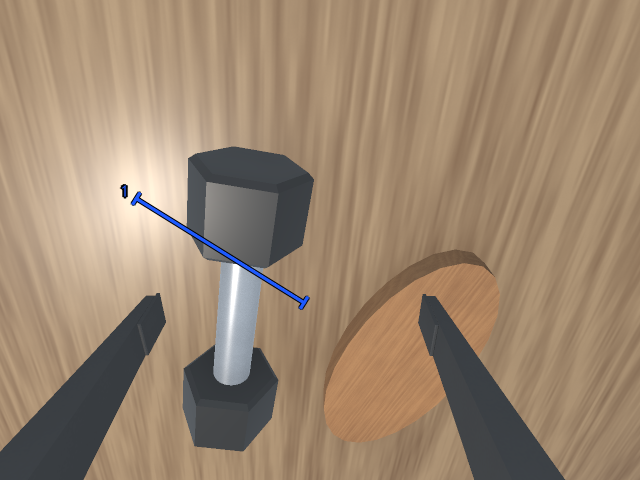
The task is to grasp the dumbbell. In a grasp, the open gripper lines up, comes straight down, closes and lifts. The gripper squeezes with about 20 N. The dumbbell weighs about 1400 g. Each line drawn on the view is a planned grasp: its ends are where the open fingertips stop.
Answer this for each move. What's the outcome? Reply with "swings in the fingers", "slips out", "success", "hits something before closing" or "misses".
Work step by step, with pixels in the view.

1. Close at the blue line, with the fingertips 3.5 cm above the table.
Open fingertips: (136, 198) and (304, 302)
Way in: clear.
The fingers overlap it by 2.0 cm from their tips.
They meet a corner or a slope.
That's too steep for friction to hold.
Answer: slips out
